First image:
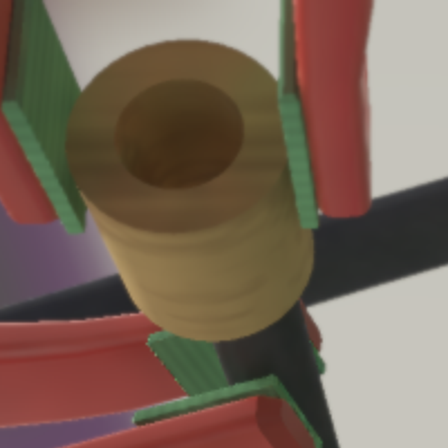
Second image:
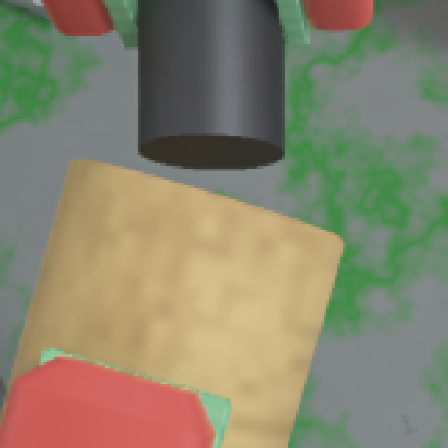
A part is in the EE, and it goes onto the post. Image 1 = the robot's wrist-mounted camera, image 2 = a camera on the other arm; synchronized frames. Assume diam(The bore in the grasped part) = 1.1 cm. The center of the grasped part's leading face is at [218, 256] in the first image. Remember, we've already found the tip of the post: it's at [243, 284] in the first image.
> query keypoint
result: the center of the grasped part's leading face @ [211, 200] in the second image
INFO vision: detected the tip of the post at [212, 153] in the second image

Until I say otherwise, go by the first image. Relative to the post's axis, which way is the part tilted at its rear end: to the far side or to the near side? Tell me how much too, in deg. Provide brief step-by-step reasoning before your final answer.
If it were straight, the part would be seen about 51° from end-on
It's seen about 32° from end-on
Its rear end leans 51 - 32 = 19° to the near side, so its leading end points to the far side
Answer: 19 deg to the near side
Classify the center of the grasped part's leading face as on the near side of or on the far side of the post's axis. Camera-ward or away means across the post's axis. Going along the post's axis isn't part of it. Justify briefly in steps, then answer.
The first image: leading end at [218, 256], post at [243, 284]
The second image: leading end at [211, 200], post at [212, 153]
Let g be the gap along the axis, d the offset away from the first image's camera, and s the offset to the right in the first image
s ≈ -1.5 mm
In the first image it looks 3.3 mm out along the axis: 0.76 g + 0.65 d + 0.01 s = 3.3
In the second image it looks 3.2 mm out along the axis: 0.97 g - 0.12 d + 0.22 s = 3.2
Solving: g = 3.7 mm, d = 0.7 mm
Answer: Far side
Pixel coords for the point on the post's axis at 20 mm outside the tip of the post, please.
[189, 117]
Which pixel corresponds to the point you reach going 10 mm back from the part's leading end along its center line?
[200, 198]
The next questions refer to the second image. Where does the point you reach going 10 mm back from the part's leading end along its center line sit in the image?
[172, 339]
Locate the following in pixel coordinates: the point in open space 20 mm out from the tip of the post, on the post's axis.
[212, 435]
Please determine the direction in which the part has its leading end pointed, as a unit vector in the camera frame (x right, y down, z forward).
[0.28, -0.96, -0.03]
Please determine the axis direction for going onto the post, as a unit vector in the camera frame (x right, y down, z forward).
[-0.02, -1.00, 0.08]
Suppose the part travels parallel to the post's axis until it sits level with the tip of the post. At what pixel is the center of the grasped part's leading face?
[211, 146]
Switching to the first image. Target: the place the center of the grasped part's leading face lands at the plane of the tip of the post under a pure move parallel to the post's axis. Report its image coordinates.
[228, 283]
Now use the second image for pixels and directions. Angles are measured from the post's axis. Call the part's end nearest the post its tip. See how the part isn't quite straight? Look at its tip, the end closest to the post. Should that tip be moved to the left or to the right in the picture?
Left
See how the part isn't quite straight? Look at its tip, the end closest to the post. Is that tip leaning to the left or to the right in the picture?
Right
